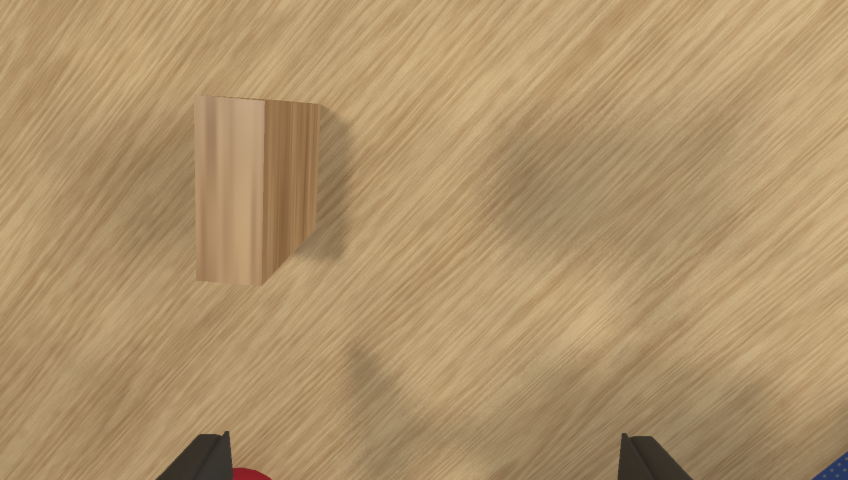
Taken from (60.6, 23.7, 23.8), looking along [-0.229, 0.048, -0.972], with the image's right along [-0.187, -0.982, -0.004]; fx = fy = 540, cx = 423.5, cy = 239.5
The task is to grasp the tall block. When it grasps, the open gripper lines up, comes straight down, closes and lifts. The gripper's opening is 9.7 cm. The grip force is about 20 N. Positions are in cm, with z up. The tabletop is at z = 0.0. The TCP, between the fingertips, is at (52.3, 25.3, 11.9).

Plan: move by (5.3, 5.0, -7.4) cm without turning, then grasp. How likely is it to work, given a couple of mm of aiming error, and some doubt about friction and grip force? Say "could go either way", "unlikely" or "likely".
likely

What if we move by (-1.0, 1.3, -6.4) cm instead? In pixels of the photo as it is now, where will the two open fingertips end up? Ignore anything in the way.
(265, 374) and (527, 375)

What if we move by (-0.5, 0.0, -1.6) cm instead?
(255, 434) and (601, 435)
